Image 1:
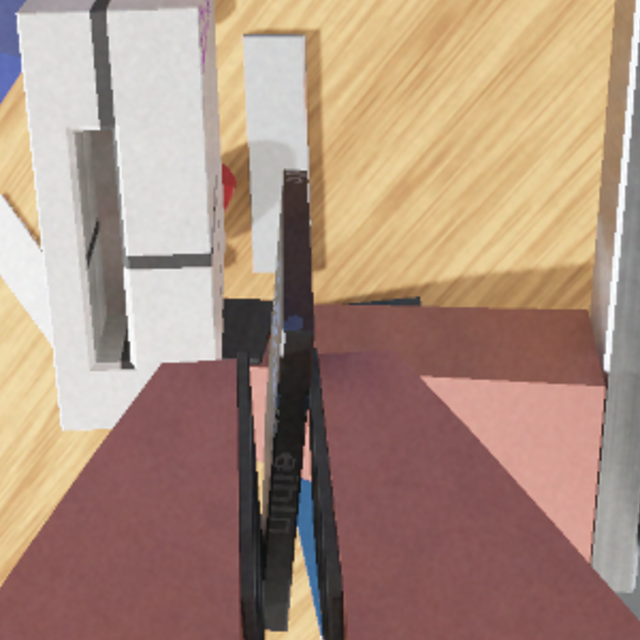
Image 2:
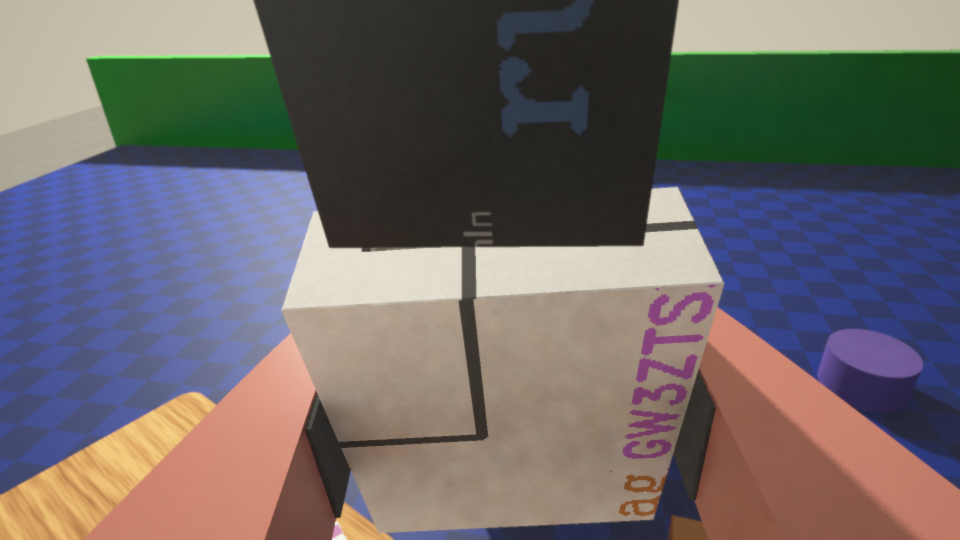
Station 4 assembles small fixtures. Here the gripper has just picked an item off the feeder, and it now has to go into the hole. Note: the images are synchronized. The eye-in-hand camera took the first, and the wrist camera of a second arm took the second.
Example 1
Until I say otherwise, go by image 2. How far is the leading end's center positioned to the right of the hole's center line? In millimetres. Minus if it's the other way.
0

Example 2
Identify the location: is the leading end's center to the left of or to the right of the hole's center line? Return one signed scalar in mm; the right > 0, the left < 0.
0

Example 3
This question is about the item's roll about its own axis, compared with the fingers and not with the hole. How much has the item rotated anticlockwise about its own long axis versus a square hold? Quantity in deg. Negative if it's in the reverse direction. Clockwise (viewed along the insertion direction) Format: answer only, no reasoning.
-7

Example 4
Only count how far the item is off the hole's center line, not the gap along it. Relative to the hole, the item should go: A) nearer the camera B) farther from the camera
B

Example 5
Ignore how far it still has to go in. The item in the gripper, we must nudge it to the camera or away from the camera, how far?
Away from the camera, 18 mm.

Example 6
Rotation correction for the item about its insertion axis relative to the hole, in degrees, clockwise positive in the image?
-5

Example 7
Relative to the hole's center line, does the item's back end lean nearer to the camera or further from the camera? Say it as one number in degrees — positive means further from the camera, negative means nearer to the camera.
+2

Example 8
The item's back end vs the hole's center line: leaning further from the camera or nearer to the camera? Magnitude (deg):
further, 2°
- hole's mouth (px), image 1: (103, 253)
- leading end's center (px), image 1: (285, 293)
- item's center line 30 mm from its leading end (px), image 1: (284, 474)
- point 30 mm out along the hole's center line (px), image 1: (64, 399)
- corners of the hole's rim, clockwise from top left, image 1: (73, 132), (111, 131), (130, 364), (94, 365)
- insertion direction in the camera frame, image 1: [-0.01, -0.39, 0.92]
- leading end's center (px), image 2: (482, 240)
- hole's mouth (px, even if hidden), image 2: (478, 230)
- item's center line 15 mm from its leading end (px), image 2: (466, 44)
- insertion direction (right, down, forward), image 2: [0.07, 0.74, 0.67]
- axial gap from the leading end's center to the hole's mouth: 13 mm
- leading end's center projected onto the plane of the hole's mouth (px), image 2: (492, 351)
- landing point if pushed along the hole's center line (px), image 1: (280, 238)

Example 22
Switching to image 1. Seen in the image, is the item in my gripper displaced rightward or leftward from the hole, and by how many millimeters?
Rightward, 18 mm
